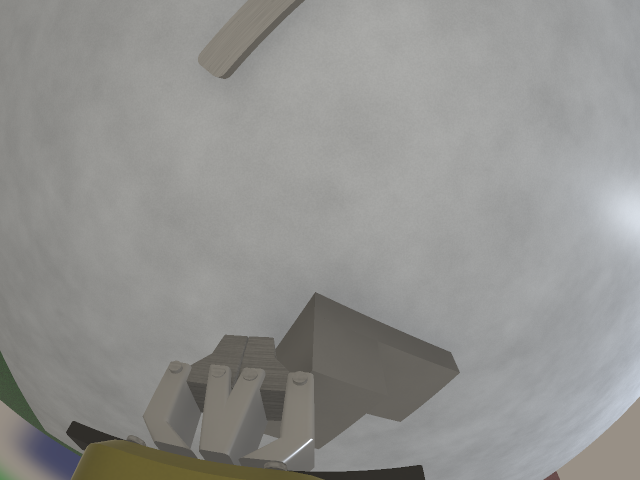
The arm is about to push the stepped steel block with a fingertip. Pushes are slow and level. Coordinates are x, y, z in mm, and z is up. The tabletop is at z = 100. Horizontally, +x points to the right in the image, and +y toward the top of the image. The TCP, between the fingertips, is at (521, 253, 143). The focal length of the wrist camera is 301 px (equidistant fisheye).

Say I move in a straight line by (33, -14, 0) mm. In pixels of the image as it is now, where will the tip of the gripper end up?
(337, 379)

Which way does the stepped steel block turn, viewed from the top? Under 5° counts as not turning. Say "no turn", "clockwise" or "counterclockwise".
clockwise
